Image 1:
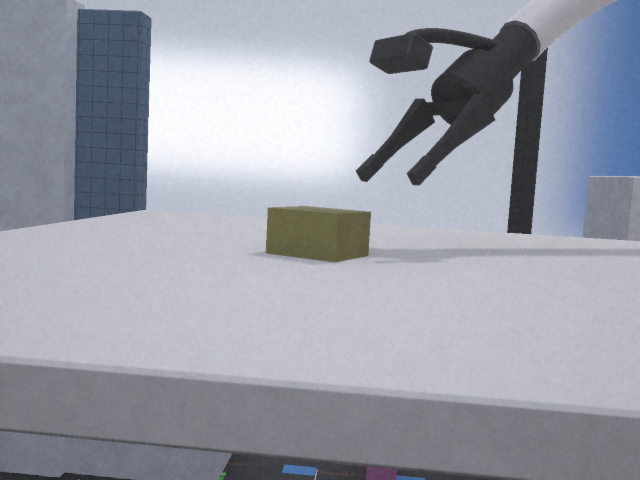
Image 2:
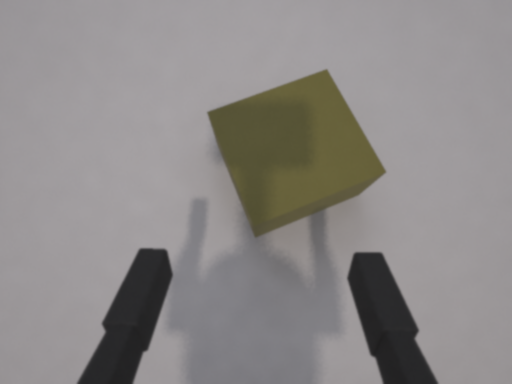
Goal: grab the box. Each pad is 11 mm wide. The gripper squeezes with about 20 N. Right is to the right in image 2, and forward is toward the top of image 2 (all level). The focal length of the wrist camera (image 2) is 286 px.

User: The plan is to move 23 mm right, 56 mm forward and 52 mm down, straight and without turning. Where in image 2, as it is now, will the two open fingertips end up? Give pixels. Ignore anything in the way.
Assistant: [244, 166] and [352, 167]

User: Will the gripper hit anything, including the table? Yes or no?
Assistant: Yes
